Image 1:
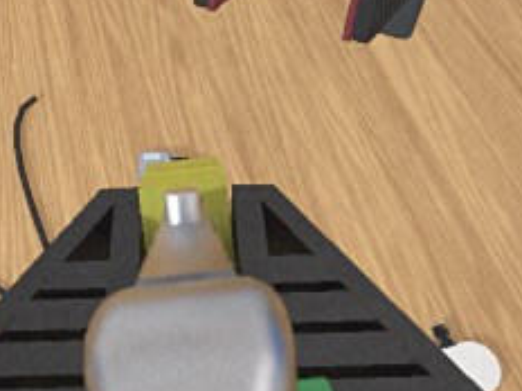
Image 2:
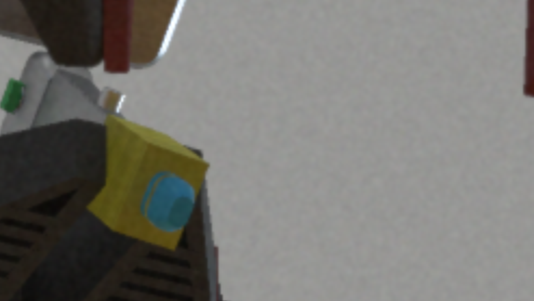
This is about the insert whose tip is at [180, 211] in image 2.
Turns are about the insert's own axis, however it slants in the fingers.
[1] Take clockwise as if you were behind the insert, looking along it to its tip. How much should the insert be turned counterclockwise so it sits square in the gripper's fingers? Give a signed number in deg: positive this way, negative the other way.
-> -4

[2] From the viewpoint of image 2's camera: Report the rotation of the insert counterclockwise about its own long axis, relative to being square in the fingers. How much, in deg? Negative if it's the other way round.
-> -4
